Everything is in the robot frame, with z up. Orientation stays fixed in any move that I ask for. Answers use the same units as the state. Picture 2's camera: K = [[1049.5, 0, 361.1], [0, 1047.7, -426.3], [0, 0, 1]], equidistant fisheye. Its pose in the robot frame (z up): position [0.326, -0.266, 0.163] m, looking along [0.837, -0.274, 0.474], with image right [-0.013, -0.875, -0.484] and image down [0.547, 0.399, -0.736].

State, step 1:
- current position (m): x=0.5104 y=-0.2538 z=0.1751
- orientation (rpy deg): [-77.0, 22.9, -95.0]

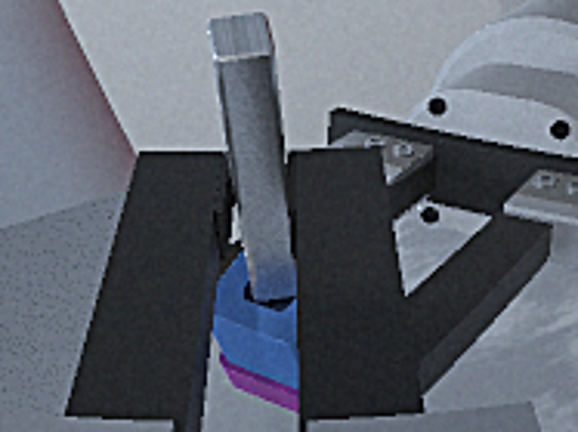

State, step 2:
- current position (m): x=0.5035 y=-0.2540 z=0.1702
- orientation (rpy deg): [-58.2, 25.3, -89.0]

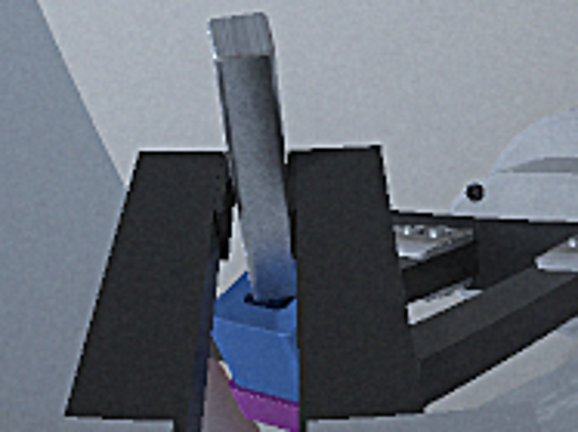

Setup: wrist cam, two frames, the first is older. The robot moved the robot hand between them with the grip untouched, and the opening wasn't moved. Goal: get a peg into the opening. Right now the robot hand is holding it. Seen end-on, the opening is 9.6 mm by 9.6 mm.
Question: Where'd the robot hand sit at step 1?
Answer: x=0.5104 y=-0.2538 z=0.1751
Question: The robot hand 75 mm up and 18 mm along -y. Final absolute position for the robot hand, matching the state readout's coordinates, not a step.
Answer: x=0.5035 y=-0.2720 z=0.2452
